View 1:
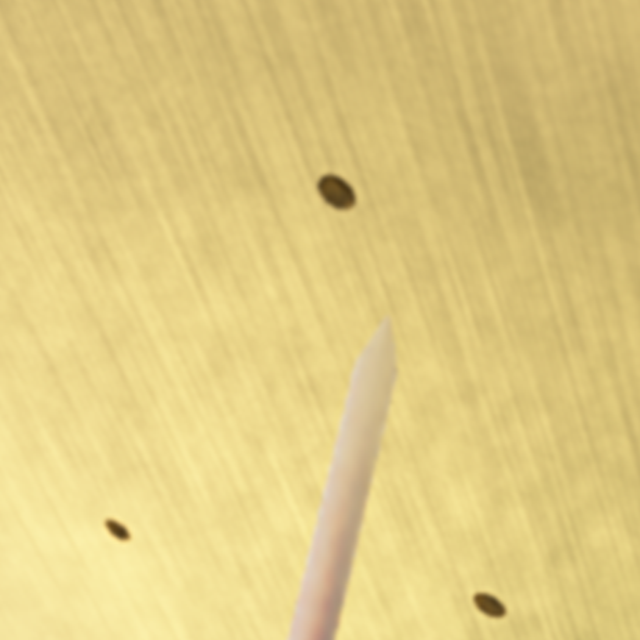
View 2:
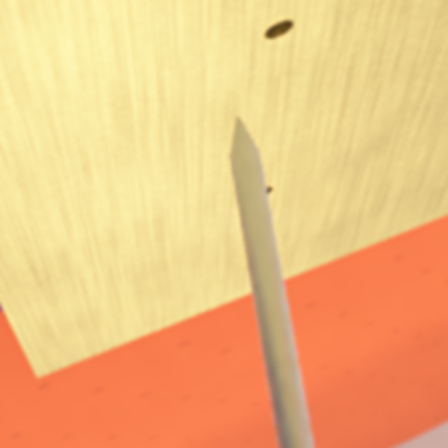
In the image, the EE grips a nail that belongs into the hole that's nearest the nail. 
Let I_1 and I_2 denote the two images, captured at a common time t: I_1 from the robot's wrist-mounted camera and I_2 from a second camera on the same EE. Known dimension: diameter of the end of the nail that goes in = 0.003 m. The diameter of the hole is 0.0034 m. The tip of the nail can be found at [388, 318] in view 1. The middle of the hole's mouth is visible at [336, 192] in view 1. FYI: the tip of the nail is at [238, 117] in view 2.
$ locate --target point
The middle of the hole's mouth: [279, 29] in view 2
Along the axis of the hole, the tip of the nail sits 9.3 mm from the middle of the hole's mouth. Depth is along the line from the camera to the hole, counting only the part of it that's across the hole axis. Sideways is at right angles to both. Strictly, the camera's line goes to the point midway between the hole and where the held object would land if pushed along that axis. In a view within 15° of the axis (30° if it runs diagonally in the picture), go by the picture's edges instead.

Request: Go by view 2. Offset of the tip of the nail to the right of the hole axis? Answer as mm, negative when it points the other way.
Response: -8

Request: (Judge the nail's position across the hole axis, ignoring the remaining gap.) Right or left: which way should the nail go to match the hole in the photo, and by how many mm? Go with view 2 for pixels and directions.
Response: Right, 8 mm

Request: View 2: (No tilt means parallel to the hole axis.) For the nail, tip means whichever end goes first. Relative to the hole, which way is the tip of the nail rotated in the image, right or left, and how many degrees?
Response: Right, 11.4 degrees

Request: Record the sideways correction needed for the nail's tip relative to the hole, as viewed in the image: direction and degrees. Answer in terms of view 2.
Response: Left, 11.4°

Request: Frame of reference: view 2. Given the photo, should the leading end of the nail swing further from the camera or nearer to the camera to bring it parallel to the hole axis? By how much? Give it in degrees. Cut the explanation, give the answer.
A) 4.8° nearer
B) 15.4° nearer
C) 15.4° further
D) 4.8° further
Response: B

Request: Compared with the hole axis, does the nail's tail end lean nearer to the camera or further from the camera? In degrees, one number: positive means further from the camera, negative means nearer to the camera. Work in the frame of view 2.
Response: -15.4

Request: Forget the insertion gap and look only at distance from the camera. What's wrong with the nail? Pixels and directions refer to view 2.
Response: Too close to the camera.
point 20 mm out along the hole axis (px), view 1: [197, 357]
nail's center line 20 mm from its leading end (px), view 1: [333, 549]
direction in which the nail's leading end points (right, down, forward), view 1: [0.24, -0.82, 0.53]
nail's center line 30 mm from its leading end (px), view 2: [286, 394]
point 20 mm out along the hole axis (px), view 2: [358, 195]
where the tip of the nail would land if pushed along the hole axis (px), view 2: [201, 38]
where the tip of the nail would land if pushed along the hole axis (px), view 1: [447, 240]
